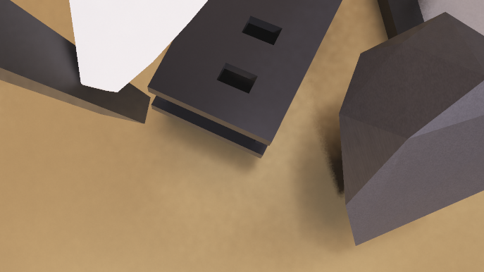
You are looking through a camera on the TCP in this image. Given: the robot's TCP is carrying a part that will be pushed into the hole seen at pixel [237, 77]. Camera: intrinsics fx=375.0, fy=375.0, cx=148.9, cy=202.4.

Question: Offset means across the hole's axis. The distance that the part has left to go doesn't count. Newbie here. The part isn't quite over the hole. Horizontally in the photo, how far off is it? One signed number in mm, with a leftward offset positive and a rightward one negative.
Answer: +31.4 mm
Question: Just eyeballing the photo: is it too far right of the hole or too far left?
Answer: It's too far left.
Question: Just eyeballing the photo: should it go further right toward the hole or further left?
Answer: It should go further right.
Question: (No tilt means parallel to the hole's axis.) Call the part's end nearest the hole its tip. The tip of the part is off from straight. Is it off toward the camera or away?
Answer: away
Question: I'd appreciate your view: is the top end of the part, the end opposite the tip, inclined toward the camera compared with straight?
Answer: Yes
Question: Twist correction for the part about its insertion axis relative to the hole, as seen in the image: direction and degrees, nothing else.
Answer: clockwise 12°
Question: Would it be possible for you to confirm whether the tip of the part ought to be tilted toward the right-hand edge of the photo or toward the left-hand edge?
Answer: It ought to be tilted toward the left-hand edge.
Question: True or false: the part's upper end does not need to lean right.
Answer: false
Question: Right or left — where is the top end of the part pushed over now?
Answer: It is pushed over to the left.
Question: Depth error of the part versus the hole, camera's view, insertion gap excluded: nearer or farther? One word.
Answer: nearer
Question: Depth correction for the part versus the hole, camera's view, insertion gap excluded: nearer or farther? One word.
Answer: farther
